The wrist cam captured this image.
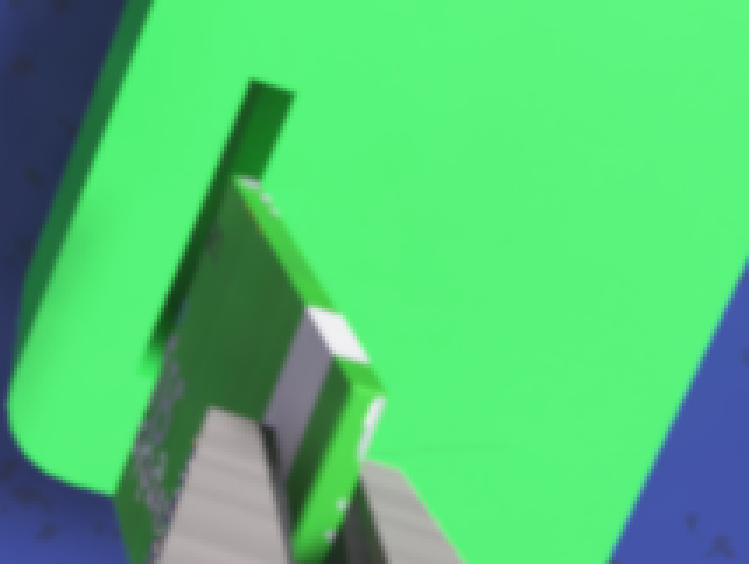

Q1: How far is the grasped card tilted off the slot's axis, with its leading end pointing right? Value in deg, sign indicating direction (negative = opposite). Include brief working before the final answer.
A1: Leading end at [185, 339]
10 mm back along its center line: [211, 406]
If it were straight, that would be at [189, 418]
The difference has a component of 22.7 px right
At about 15.87 px/mm, that's 22.7 / 15.87 = 1.4 mm
Its rear end leans asin(1.4 / 10) = 8° that way, so its leading end points left
Final answer: -8
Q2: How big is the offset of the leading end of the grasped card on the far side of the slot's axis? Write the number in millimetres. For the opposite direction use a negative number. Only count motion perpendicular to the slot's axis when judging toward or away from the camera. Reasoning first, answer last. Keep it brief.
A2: Leading end at [185, 339], slot at [214, 235]
Gap along the axis ≈ 13.2 mm
Pushed straight in, it lands at [180, 252]
Its miss has a component of 13.3 px away from the camera
Scale that way ≈ 12.2 px/mm
Offset = 13.3 / 12.2 = 1.1 mm
Final answer: 1.1
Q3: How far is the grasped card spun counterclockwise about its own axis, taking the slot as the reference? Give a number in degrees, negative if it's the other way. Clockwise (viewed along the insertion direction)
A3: -1
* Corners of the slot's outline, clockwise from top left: [250, 76], [298, 92], [181, 388], [134, 374]
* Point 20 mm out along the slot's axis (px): [228, 373]
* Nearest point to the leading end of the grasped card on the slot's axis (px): [223, 321]
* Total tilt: 9 degrees
